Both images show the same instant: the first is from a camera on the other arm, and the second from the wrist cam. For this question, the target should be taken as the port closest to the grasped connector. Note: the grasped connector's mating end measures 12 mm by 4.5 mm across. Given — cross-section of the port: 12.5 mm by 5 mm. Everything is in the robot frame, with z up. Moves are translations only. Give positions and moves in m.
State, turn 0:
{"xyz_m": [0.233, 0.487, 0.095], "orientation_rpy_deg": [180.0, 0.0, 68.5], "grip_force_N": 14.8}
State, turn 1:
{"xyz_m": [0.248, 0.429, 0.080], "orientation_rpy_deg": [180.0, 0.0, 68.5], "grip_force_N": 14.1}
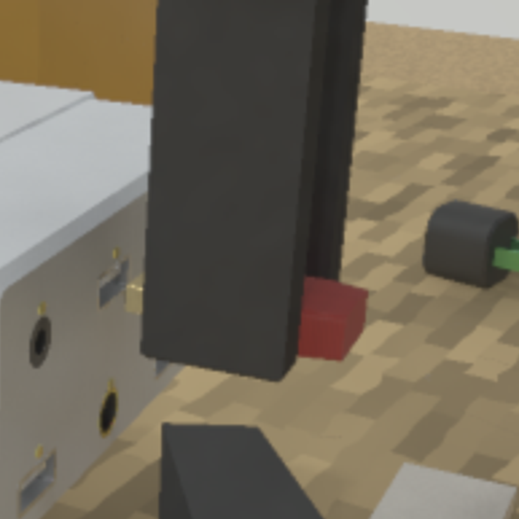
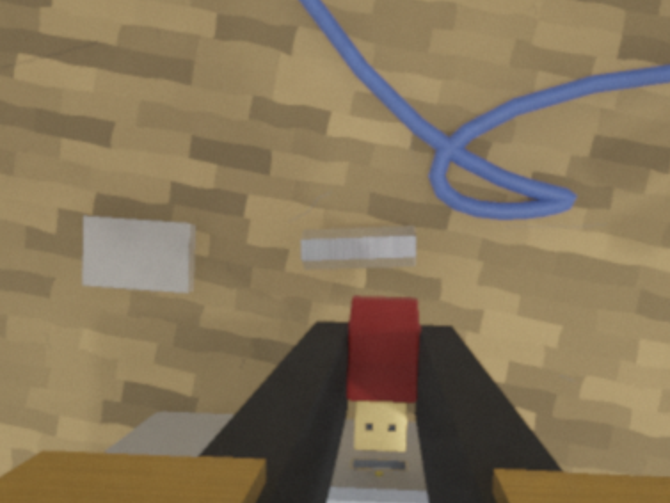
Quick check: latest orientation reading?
[180.0, 0.0, 68.5]

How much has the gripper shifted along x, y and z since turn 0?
[0.015, -0.058, -0.015]

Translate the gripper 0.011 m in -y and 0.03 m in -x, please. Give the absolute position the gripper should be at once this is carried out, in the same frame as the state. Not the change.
[0.218, 0.418, 0.080]
